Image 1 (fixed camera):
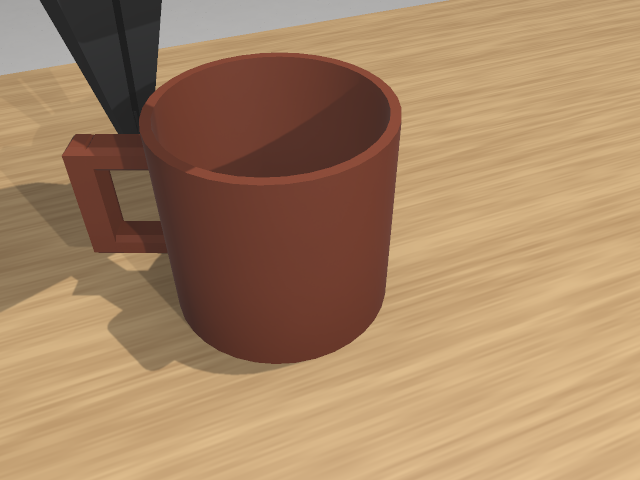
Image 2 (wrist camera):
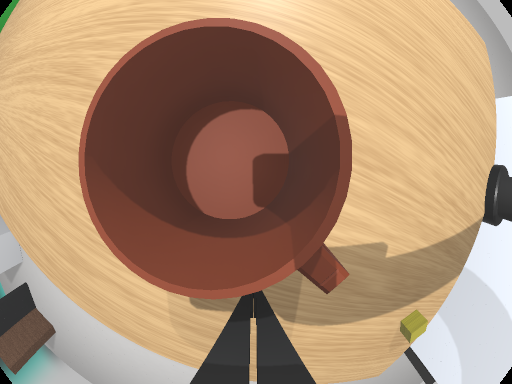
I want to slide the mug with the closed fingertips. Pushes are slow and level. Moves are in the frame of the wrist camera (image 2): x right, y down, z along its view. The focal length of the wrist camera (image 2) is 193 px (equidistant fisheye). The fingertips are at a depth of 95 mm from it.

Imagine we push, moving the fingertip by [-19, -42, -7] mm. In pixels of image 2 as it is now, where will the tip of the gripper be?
[211, 213]

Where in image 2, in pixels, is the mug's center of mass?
[228, 167]

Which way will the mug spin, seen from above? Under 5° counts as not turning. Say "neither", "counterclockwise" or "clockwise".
clockwise

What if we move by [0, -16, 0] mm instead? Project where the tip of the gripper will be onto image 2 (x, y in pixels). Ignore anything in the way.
[253, 262]

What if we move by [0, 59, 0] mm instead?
[253, 359]

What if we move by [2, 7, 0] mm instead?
[256, 299]
